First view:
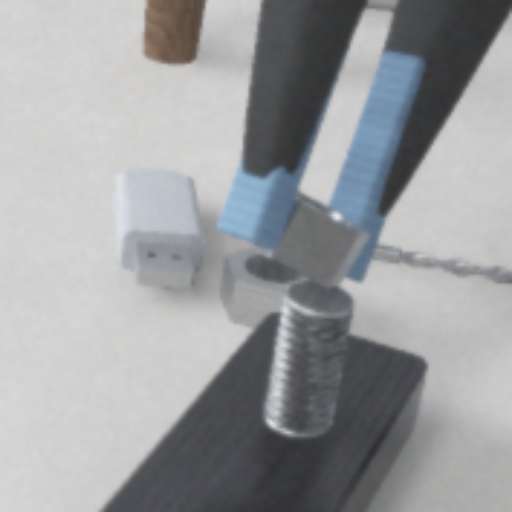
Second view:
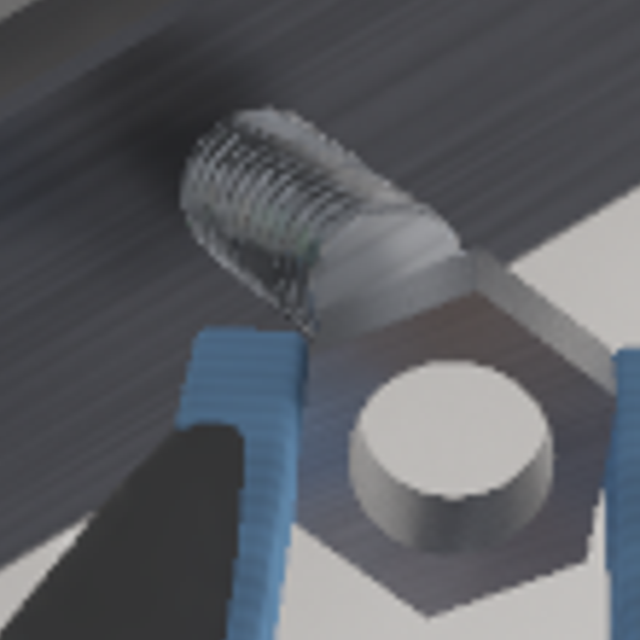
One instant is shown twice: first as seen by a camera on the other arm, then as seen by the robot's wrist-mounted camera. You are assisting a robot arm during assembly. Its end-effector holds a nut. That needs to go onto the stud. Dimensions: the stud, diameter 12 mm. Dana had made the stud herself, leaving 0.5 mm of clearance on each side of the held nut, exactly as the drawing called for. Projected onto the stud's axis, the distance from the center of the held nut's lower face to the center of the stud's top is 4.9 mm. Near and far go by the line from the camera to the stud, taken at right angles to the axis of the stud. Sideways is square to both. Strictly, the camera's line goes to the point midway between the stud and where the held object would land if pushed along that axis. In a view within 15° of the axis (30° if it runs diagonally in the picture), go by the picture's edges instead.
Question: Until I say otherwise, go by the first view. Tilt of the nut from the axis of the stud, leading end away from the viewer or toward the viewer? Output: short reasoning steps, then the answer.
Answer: If it were straight, the nut would be seen about 63° from end-on
It's seen about 84° from end-on
Its tail end leans 84 - 63 = 21° away from the viewer, so its leading end points toward the viewer
Answer: toward
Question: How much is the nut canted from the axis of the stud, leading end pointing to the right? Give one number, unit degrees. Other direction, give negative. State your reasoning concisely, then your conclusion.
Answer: Leading end at [283, 257]
10 mm back along its center line: [314, 204]
If it were straight, that would be at [293, 203]
The difference has a component of 21.1 px to the right
At about 6.19 px/mm, that's 21.1 / 6.19 = 3.4 mm
Its tail end leans asin(3.4 / 10) = 20° that way, so its leading end points to the left
Answer: -20
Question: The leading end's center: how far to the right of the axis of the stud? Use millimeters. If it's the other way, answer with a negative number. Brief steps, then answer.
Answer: Leading end at [283, 257], stud at [320, 296]
Gap along the axis ≈ 4.9 mm
Pushed straight on, it lands at [279, 283]
Its miss has a component of 42.4 px to the left
Scale that way ≈ 6.08 px/mm
Offset = 42.4 / 6.08 = 7.0 mm
Answer: -7.0
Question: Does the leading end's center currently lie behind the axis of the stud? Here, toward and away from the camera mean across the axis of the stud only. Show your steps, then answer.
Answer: The first view: leading end at [283, 257], stud at [320, 296]
The second view: leading end at [454, 406], stud at [390, 291]
Let g be the gap along the axis, d the offset away from the first view's camera, and s the offset to the right in the first view
s ≈ -7.0 mm
In the first view it looks 5.2 mm out along the axis: 0.88 g + 0.47 d + 0.01 s = 5.2
In the second view it looks 3.4 mm across the axis (down is positive): 0.98 d - 0.2 s = 3.4
Solving: g = 4.9 mm, d = 2.0 mm
Answer: yes
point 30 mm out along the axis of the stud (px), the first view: [351, 127]
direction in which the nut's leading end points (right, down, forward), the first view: [-0.48, 0.85, 0.21]
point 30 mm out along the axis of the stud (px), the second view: [618, 468]
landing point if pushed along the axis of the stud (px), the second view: [422, 380]
